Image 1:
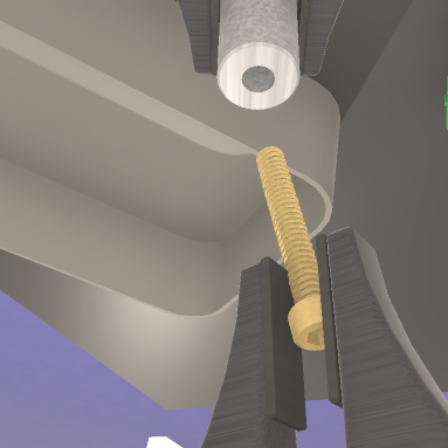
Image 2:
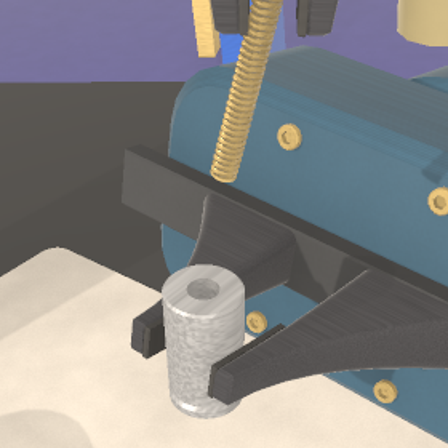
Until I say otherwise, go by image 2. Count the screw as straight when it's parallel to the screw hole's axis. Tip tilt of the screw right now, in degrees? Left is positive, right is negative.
+13°

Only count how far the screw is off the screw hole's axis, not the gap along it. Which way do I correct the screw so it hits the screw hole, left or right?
left

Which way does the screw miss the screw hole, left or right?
right

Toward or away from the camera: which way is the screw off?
Away from the camera

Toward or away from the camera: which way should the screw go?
Toward the camera

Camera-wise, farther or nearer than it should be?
Farther
